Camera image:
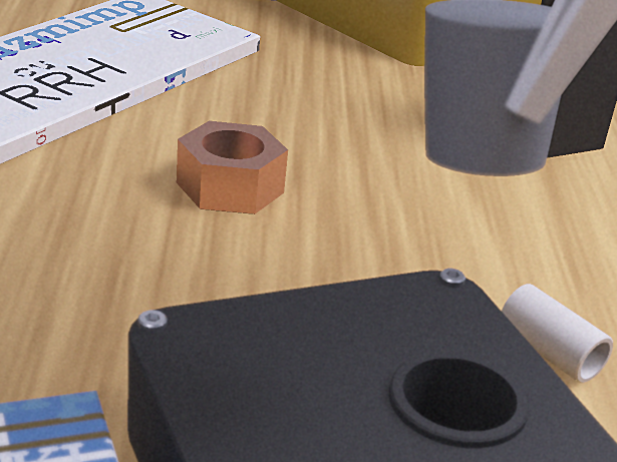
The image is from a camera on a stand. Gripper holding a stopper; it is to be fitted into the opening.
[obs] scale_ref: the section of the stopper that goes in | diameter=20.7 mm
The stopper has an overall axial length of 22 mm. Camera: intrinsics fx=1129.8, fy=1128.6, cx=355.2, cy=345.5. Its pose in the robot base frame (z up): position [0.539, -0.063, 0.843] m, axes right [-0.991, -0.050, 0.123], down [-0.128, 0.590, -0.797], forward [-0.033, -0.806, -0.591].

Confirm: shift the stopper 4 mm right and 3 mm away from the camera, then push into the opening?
Not yet. Swing the stopper's upper end 6 degrees right and 9 degrees towards the camera, pivoting on its bottom. Then make that move, and guide it straight in.
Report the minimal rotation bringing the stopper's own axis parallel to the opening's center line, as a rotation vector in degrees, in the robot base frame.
[-10, -5, 0]
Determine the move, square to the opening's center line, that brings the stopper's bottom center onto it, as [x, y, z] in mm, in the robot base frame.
[-4.9, -2.3, 0.0]
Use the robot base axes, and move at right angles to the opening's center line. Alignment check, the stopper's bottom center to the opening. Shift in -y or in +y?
-y
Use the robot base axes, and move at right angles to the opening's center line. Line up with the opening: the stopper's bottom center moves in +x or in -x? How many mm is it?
-x, 5 mm
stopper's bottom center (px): x=485, y=157
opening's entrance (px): x=460, y=393
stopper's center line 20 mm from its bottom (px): x=498, y=26
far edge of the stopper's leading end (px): x=490, y=140
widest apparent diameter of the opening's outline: 116 px
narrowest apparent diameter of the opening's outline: 70 px
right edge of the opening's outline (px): x=517, y=406
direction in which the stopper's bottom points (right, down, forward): [-0.05, 0.89, 0.45]
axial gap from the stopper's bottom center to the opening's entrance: 49 mm
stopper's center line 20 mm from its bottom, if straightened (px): x=511, y=34
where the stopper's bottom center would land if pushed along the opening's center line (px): x=434, y=397
